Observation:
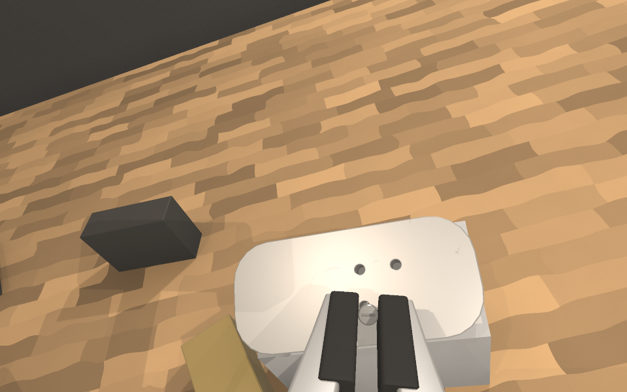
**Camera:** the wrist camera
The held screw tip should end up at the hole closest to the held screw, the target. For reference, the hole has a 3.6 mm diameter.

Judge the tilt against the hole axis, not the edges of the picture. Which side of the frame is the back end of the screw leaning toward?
Right
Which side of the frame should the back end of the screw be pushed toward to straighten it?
Left
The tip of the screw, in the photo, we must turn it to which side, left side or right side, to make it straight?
right
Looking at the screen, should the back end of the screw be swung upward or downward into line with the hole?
upward
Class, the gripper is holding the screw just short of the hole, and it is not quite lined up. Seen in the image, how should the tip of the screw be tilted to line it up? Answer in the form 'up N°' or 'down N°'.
down 8°
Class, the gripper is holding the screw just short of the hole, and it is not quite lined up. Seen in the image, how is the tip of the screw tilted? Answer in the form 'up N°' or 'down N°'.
up 8°
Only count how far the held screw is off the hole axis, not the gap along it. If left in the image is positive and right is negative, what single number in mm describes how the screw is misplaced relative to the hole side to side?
-1 mm
